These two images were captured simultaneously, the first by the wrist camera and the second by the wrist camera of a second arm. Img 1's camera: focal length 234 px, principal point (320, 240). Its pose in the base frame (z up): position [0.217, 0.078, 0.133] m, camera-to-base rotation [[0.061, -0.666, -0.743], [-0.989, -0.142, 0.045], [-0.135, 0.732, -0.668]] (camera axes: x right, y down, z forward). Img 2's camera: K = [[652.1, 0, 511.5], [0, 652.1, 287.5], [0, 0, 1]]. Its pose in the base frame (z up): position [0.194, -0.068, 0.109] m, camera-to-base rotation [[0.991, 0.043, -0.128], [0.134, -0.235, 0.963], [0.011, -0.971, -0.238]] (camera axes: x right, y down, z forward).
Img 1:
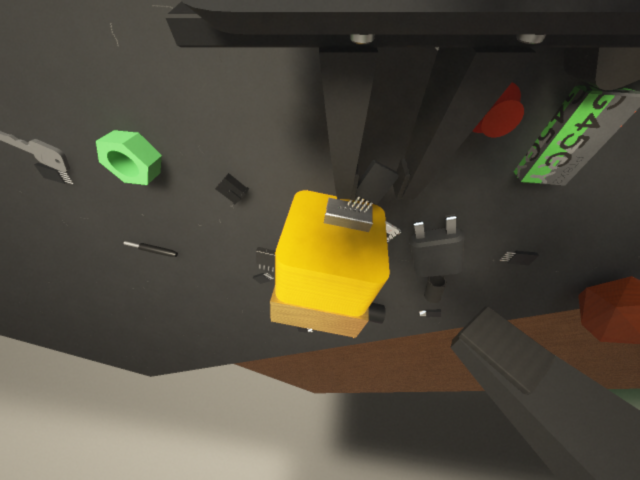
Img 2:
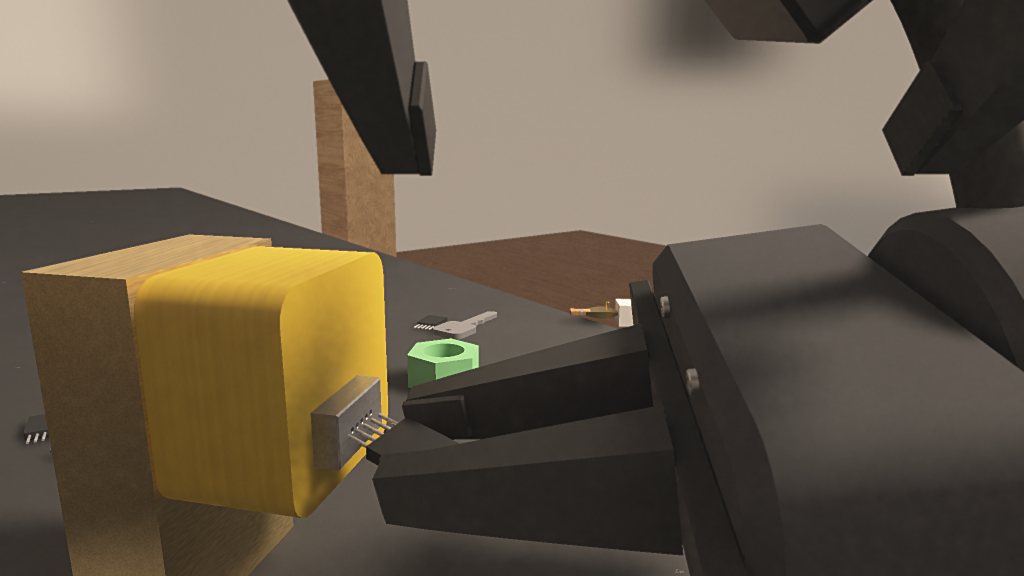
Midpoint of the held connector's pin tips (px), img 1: (356, 208)
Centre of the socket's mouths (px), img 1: (350, 209)
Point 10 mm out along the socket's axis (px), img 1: (355, 193)
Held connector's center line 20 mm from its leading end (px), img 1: (381, 175)
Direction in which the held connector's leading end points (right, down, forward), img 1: [-0.47, 0.67, 0.57]
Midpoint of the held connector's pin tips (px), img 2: (364, 425)
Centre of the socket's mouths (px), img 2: (361, 421)
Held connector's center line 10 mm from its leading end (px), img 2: (396, 442)
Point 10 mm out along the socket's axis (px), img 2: (401, 425)
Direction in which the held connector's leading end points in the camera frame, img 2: [-0.84, -0.30, 0.45]
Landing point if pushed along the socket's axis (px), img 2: (356, 424)
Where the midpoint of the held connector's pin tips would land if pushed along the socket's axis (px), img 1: (355, 211)
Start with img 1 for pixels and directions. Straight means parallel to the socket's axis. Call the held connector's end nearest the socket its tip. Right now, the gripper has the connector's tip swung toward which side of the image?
Left
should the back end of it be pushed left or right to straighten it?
left
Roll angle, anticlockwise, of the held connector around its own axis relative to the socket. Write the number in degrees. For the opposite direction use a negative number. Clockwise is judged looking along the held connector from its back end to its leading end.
9.4
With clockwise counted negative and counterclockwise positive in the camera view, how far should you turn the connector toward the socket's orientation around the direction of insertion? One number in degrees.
-9.4°
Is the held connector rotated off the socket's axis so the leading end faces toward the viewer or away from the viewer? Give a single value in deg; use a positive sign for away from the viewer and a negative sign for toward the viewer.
-13.3
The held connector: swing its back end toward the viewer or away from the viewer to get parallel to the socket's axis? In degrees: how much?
Toward, 13.3°
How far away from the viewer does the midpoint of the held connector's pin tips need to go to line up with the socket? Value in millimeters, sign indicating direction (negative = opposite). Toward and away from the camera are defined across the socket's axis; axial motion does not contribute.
0.0
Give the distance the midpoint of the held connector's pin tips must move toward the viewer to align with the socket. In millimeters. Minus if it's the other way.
0.0
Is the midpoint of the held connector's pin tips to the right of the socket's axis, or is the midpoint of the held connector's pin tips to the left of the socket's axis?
Right
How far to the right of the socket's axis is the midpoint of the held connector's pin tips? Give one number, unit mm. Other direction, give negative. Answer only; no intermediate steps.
2.9
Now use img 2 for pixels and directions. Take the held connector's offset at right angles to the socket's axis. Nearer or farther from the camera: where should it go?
farther
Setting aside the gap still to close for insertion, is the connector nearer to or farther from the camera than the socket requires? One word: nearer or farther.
nearer
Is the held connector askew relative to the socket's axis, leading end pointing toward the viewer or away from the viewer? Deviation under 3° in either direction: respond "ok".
Away
